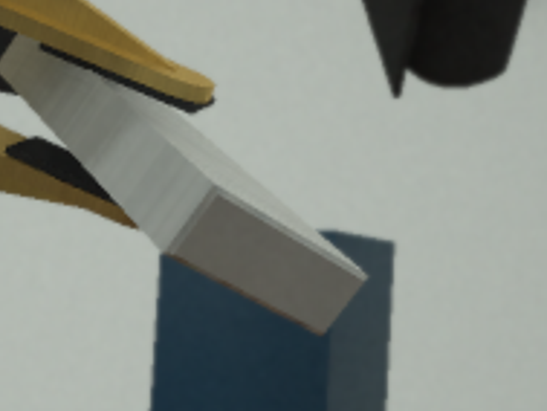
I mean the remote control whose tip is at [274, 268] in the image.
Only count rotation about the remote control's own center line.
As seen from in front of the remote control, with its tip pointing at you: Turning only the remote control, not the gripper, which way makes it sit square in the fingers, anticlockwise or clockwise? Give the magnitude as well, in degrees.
Anticlockwise, 17 deg
